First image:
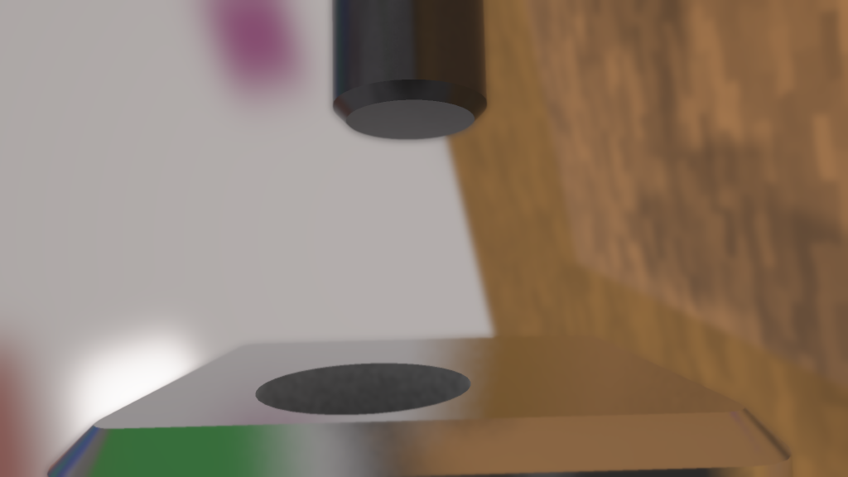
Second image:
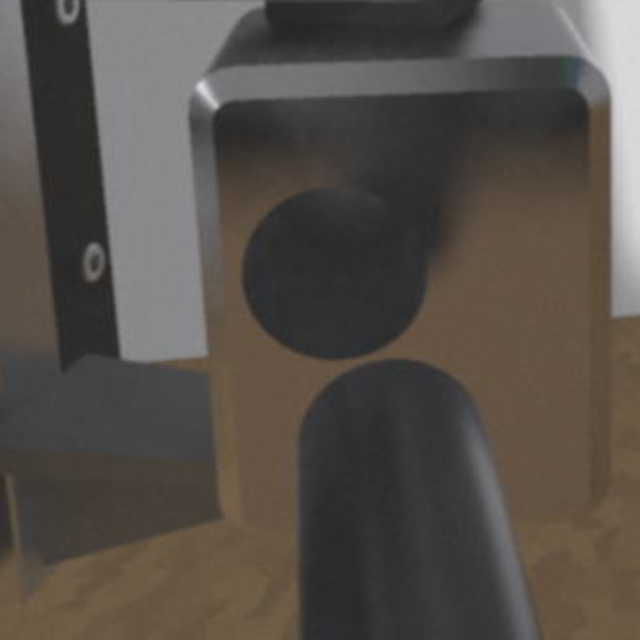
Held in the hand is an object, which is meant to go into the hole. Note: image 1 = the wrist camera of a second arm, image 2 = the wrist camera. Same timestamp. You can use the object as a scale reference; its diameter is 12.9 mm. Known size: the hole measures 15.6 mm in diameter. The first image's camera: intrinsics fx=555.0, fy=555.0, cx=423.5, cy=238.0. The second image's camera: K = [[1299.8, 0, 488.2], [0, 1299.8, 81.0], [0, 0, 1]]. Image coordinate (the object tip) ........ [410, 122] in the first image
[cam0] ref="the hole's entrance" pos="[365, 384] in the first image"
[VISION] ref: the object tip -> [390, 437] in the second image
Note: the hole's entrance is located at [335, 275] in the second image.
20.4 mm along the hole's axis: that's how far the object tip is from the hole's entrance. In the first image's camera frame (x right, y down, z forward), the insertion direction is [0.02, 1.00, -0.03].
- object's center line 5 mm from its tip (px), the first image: [409, 64]
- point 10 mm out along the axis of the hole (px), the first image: [362, 248]
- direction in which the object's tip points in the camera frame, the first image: [0.02, 0.99, -0.11]
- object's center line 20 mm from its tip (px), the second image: [417, 622]
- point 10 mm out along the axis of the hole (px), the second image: [328, 326]
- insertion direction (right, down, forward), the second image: [-0.07, -0.24, 0.97]
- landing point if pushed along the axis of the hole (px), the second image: [392, 314]
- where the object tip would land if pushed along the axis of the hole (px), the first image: [416, 369]
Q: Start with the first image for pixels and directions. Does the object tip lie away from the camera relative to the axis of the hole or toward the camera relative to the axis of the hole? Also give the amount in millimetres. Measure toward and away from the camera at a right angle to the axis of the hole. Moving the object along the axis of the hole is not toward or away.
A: away, 4 mm
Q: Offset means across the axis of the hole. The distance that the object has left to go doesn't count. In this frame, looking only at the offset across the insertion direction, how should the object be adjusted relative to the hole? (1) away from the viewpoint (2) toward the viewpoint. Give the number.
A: 2
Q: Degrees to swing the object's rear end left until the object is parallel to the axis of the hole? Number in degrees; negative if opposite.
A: 0
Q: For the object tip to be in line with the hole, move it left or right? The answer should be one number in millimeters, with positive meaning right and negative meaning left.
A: -4
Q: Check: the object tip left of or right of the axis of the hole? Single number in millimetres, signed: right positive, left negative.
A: 4
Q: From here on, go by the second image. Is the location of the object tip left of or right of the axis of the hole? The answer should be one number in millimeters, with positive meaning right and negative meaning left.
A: 5
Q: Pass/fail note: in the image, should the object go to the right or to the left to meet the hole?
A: To the left
